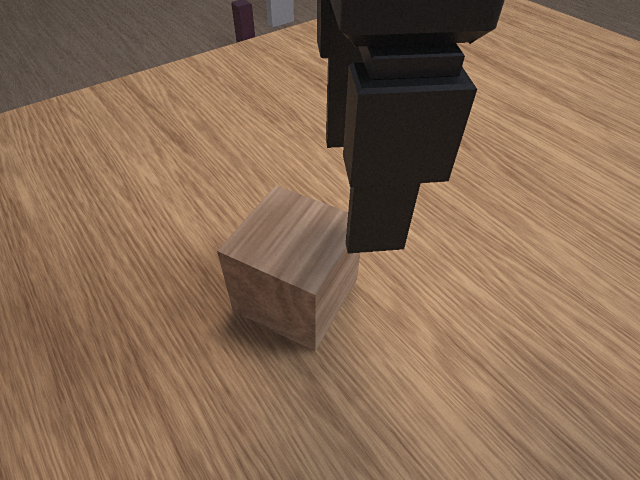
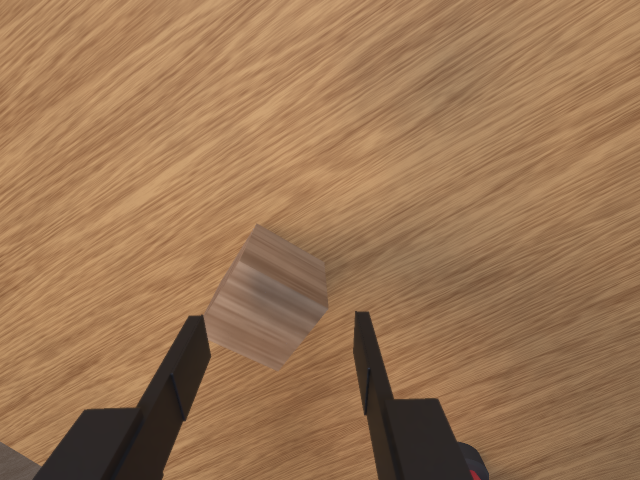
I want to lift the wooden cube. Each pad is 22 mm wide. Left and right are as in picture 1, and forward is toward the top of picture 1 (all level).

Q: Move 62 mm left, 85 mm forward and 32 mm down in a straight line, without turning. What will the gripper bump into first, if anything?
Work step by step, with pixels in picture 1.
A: Path of the gripper's tip: (360, 189) to (249, 135)
Height above the table: 106 mm to 74 mm
Nothing is in the way.
Answer: Nothing
